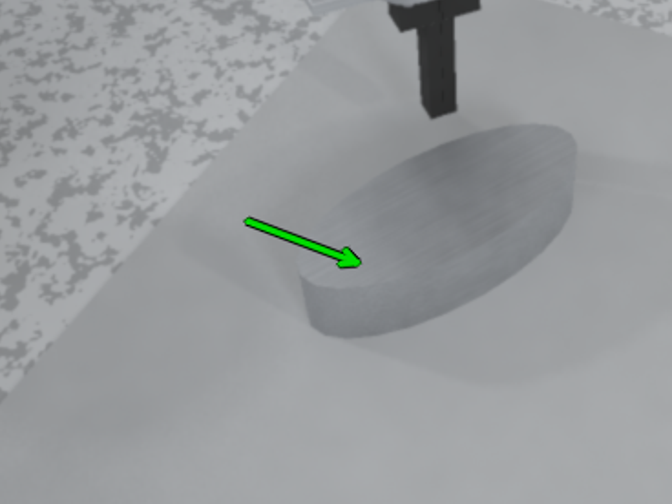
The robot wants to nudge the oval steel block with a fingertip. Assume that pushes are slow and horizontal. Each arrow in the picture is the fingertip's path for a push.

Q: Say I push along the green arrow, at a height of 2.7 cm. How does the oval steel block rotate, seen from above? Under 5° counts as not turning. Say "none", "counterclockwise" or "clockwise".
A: counterclockwise

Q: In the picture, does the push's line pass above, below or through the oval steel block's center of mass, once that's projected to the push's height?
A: Below it

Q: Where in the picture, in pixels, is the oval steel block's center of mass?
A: (444, 226)

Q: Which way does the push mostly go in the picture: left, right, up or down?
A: right

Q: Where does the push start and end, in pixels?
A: From (247, 221) to (356, 262)
